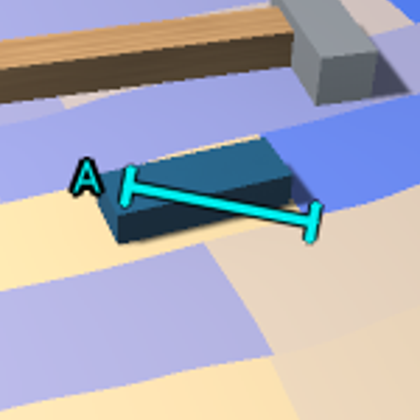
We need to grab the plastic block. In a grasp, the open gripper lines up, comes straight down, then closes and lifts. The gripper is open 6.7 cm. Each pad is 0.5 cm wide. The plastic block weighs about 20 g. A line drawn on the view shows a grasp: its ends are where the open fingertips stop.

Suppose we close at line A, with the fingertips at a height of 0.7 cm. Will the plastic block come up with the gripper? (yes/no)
no
